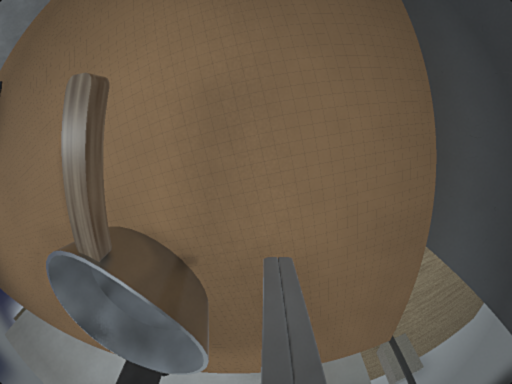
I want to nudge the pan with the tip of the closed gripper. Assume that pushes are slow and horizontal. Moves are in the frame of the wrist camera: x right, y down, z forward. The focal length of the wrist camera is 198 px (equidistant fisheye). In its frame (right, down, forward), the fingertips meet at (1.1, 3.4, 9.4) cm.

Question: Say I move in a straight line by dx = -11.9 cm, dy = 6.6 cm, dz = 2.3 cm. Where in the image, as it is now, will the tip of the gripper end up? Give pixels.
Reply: (124, 313)

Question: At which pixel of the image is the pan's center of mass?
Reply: (131, 298)

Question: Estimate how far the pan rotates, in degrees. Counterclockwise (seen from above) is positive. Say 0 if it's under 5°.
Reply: 0

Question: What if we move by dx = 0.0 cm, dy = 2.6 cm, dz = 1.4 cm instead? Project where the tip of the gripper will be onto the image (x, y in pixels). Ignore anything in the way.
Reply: (273, 292)

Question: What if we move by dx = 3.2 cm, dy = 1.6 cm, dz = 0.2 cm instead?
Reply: (332, 283)

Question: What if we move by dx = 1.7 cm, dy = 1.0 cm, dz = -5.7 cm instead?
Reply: (357, 352)

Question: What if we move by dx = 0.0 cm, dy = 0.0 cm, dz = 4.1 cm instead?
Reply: (271, 241)
